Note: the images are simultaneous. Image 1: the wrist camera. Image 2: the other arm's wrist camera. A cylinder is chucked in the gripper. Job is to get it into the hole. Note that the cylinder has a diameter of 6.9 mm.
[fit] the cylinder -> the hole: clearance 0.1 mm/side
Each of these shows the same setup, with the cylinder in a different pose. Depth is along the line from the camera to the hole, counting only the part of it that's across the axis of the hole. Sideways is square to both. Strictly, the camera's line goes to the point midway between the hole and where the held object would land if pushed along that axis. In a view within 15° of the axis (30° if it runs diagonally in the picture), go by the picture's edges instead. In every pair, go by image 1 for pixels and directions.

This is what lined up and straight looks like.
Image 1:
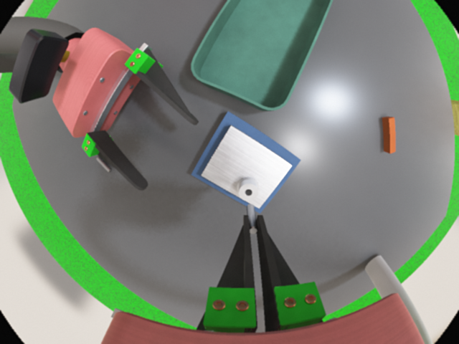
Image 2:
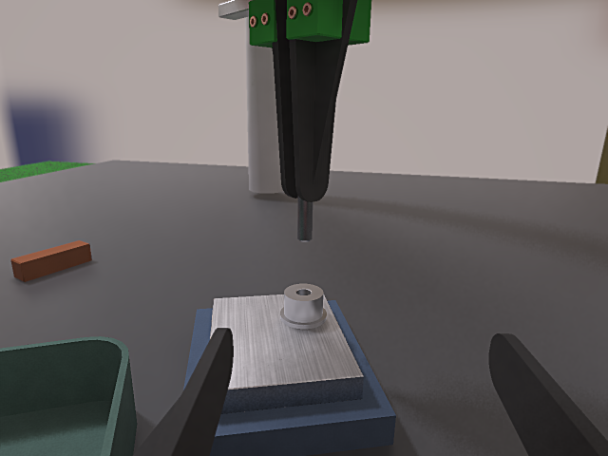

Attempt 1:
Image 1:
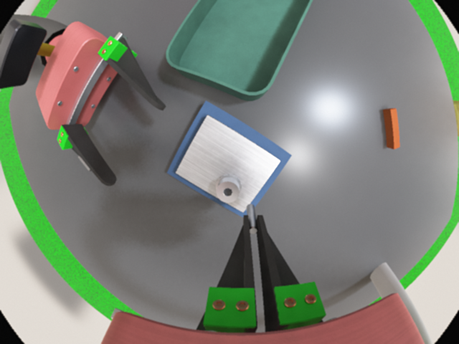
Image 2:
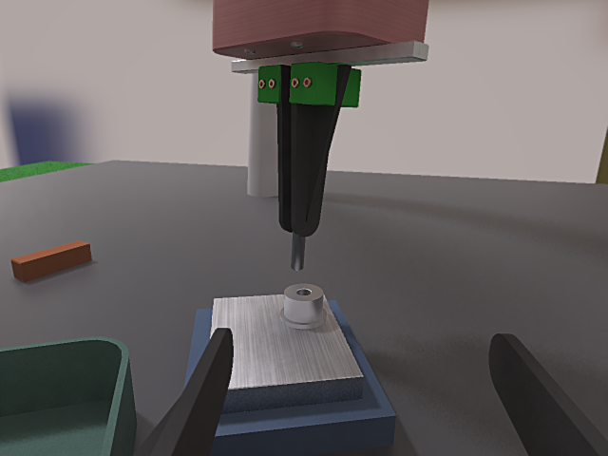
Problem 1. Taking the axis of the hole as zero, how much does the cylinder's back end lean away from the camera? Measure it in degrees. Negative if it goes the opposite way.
+4

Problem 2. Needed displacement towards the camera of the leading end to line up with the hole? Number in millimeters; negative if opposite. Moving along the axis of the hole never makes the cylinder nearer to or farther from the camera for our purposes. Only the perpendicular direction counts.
+12.4

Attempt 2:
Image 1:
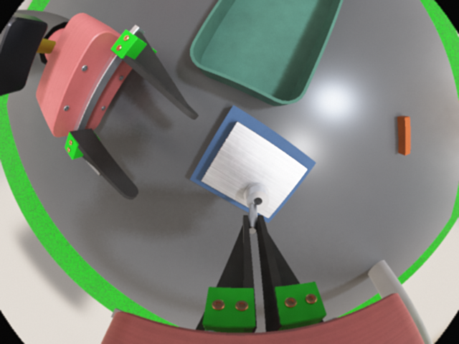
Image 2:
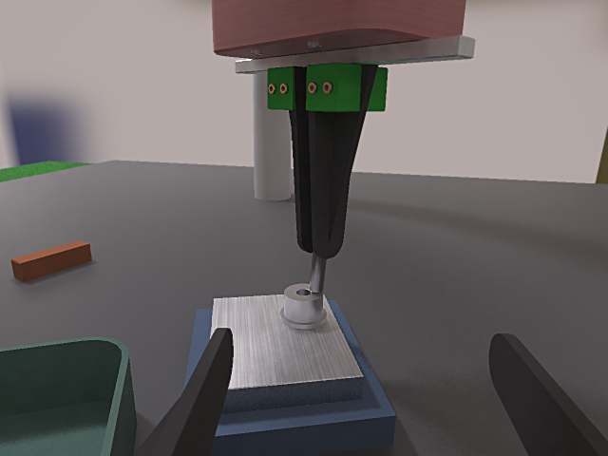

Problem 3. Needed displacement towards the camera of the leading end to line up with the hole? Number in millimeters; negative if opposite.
+3.9

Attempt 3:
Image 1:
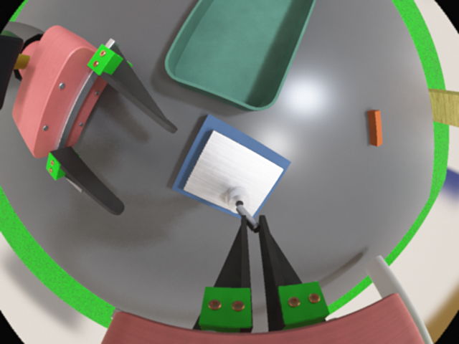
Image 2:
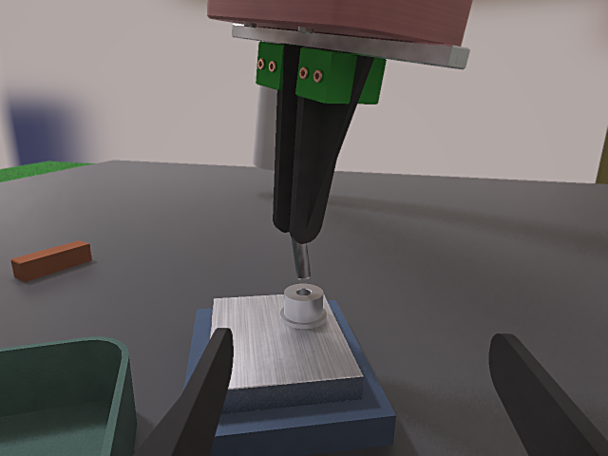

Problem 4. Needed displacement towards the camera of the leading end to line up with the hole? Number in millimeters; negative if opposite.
-1.6

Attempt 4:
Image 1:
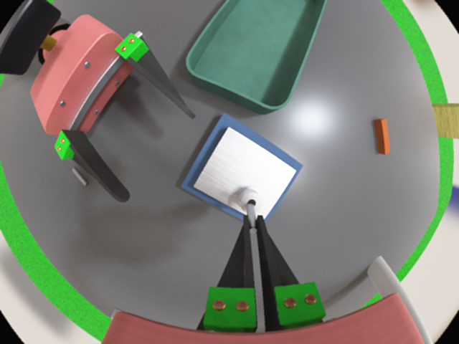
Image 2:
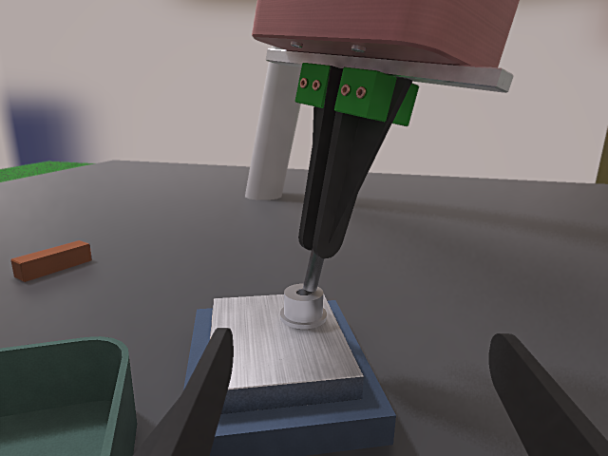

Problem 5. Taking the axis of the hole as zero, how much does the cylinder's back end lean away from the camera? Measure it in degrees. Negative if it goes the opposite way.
+4

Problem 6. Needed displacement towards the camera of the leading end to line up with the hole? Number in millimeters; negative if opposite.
+1.9

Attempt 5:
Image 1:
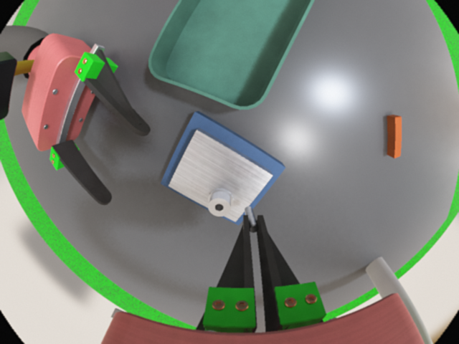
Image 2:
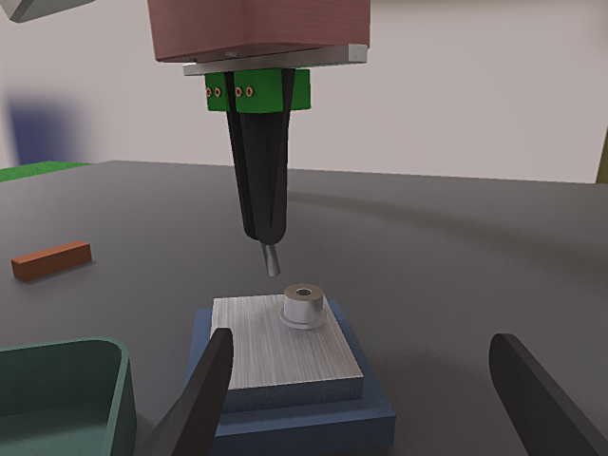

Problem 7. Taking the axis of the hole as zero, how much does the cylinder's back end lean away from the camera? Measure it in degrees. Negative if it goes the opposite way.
-11

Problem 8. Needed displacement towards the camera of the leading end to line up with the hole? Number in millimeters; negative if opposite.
+0.2
